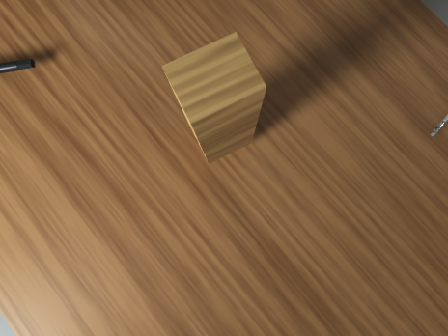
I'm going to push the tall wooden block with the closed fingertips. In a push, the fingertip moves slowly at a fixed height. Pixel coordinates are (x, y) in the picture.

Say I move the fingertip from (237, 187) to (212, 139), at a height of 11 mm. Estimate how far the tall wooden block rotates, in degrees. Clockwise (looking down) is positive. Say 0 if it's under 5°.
38
